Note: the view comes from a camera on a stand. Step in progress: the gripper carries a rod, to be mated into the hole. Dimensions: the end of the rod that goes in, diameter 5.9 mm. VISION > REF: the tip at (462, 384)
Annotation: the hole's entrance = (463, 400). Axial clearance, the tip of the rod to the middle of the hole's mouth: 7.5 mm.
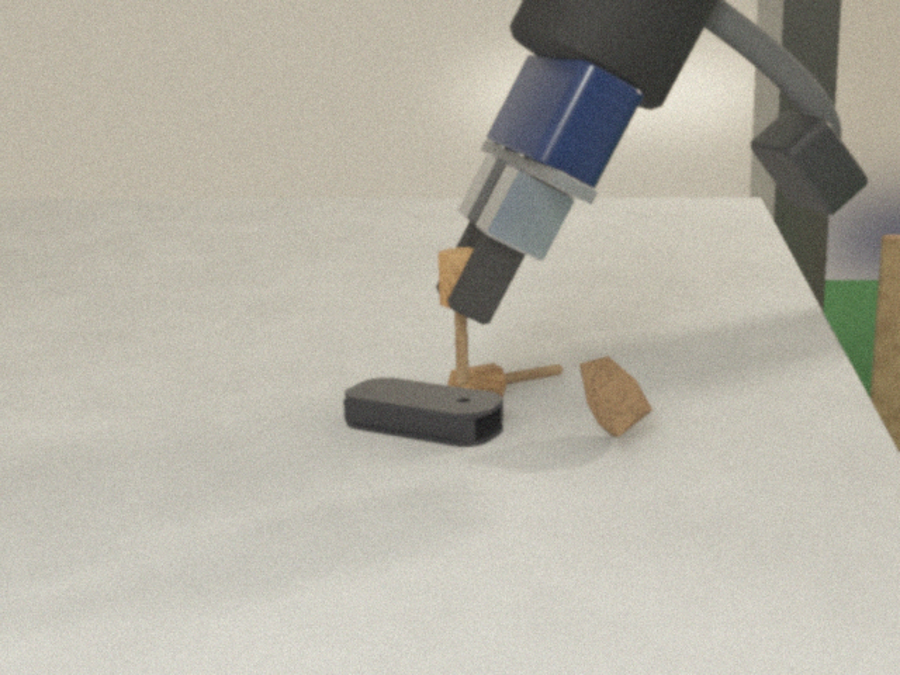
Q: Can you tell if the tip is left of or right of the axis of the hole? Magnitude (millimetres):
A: 0.0 mm
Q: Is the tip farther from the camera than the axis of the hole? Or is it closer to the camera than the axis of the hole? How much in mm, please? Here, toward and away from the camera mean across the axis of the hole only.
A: Closer, 0.2 mm
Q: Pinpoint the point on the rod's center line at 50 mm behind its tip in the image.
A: (459, 277)
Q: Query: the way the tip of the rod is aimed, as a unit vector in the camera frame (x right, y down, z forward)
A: [0.03, 0.96, 0.27]
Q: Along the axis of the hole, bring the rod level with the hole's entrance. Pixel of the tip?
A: (463, 400)
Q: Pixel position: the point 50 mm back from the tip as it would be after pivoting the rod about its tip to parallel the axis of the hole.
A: (459, 277)
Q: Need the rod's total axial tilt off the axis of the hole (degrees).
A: 0°
